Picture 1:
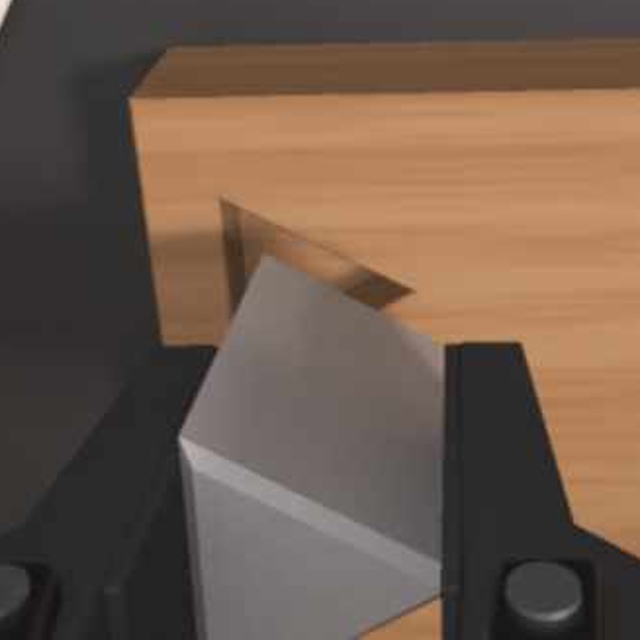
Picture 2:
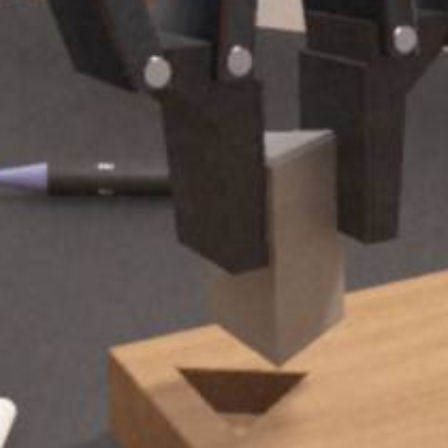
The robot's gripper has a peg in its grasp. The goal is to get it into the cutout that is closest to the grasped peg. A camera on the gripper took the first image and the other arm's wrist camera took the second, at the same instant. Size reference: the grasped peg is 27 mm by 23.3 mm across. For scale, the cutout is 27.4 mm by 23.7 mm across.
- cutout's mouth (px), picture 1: (290, 294)
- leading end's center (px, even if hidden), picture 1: (337, 354)
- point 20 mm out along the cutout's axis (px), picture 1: (265, 390)
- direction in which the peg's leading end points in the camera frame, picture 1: [0.02, -0.25, 0.97]
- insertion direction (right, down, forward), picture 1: [0.01, -0.36, 0.93]
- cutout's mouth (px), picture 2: (240, 390)
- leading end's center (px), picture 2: (278, 340)
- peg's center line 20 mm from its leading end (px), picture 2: (275, 244)
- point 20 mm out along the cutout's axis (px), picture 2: (243, 300)
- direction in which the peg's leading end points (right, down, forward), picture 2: [0.05, 0.95, 0.30]
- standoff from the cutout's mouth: 10.6 mm
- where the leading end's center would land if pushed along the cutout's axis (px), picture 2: (275, 386)
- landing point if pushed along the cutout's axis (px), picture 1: (345, 306)

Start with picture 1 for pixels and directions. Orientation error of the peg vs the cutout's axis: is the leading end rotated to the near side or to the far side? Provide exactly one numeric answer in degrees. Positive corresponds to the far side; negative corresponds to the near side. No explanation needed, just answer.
6.5

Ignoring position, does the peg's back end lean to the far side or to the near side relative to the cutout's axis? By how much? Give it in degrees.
6.5 degrees to the near side

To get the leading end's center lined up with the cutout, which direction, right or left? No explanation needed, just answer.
left

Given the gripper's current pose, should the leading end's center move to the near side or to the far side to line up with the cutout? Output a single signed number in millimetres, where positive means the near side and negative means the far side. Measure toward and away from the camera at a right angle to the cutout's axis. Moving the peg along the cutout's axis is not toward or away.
0.2

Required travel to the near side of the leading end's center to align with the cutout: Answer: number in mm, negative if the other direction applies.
0.2

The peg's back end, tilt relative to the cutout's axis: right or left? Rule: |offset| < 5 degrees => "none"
none

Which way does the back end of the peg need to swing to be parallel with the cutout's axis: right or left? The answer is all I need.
right
